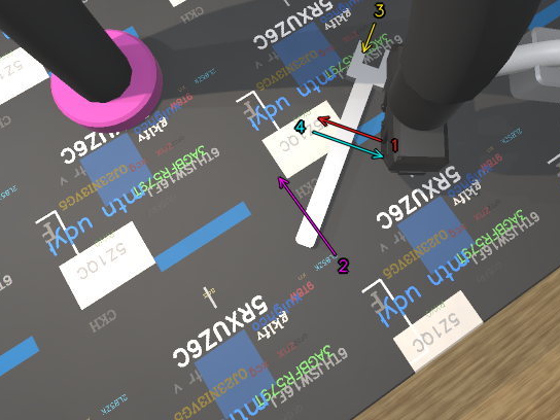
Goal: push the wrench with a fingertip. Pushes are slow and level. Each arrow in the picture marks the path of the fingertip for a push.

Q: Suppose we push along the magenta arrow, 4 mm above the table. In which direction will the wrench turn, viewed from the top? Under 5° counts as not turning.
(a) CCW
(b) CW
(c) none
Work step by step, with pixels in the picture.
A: The push goes from (335, 254) to (279, 178).
In the picture, it goes mostly up.
The center of mass is at (345, 133).
The push's line passes left of the center of mass.
Pushing up, left of the center of mass, turns it clockwise.
Answer: b
